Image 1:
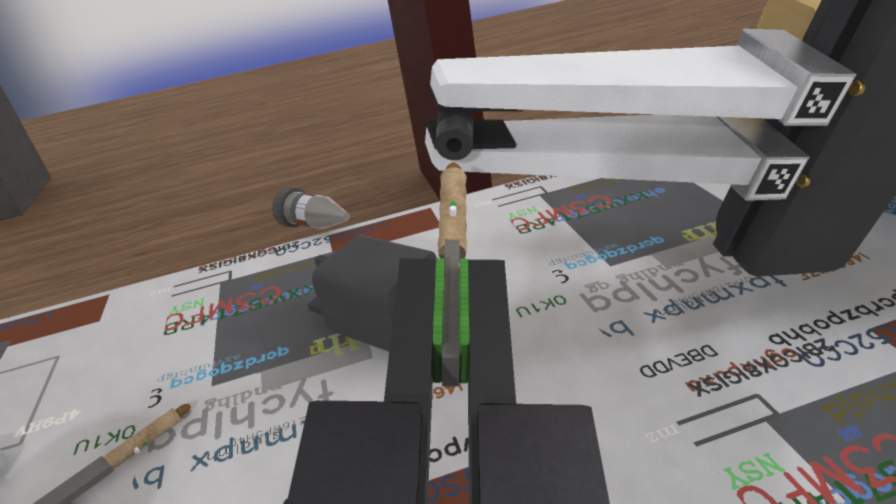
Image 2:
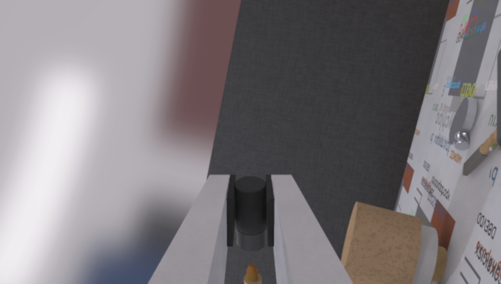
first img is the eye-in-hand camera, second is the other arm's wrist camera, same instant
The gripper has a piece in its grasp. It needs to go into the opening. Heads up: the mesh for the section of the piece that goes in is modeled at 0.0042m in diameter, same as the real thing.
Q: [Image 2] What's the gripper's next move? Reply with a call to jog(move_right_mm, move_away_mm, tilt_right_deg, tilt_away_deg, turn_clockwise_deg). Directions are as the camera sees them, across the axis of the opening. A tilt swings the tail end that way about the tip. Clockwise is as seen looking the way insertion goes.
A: jog(0.0, 0.0, 0, 1, 0)
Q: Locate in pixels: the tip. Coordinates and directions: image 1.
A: (453, 165)
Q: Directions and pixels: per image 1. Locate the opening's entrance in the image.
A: (454, 145)
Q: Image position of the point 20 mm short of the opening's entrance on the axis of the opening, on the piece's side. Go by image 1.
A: (452, 186)
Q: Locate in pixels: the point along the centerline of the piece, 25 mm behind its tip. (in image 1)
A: (452, 224)
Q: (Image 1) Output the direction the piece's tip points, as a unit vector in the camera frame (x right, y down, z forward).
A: [0.02, -0.66, 0.75]
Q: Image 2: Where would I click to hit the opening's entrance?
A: (251, 242)
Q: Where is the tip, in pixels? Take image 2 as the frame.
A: (252, 265)
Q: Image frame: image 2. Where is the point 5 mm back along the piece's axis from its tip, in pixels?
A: (252, 275)
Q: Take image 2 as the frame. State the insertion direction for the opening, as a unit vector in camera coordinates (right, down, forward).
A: [-0.02, -0.90, -0.43]
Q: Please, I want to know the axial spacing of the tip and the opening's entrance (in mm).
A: 10.1
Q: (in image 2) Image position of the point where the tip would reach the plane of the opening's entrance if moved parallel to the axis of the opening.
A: (251, 242)
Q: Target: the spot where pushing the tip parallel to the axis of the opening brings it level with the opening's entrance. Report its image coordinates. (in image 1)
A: (454, 145)
